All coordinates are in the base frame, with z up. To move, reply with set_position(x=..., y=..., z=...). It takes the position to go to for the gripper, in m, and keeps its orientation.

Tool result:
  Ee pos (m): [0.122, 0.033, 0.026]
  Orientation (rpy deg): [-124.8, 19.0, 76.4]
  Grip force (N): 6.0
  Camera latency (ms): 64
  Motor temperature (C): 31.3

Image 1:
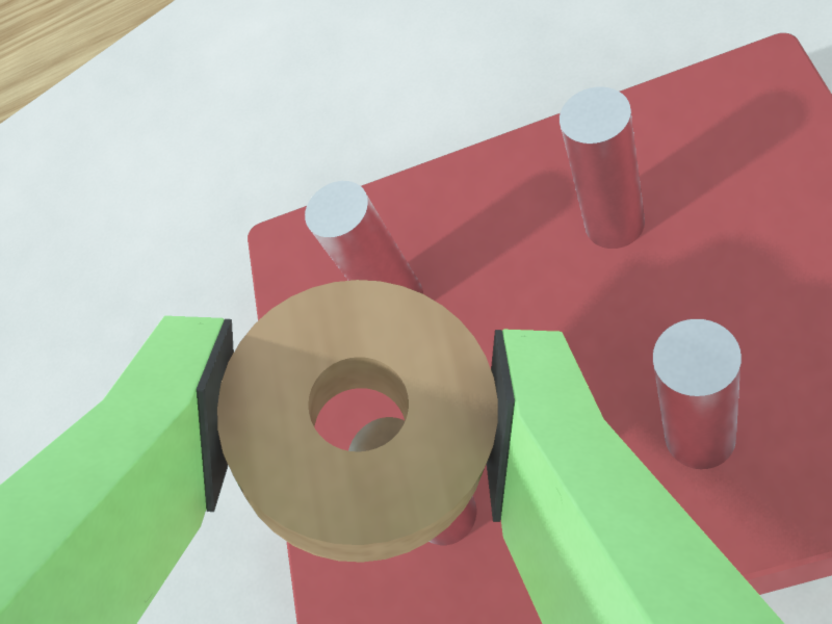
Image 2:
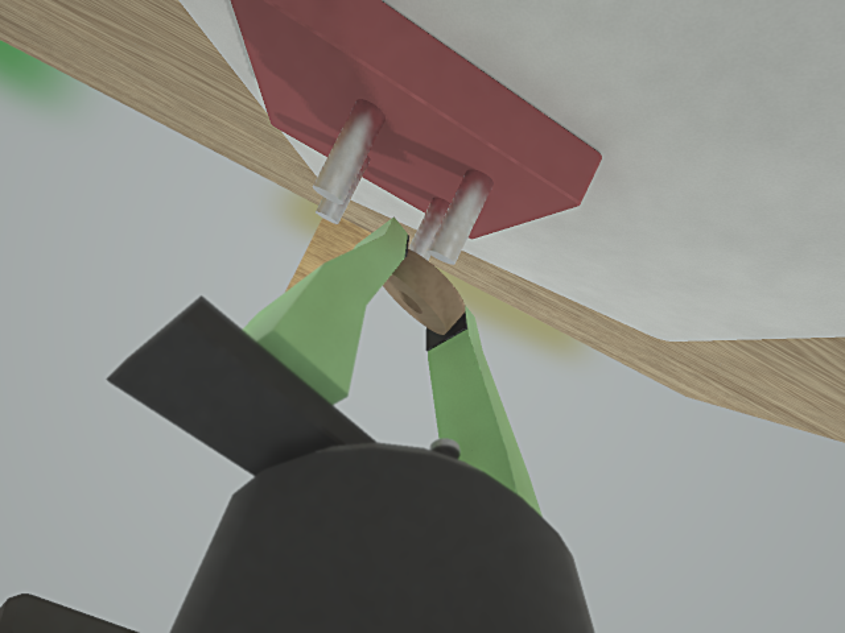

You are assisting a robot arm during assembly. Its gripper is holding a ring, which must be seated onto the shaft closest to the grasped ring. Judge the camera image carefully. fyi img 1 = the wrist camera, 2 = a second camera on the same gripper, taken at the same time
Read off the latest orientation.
[-124.8, 19.0, 76.4]
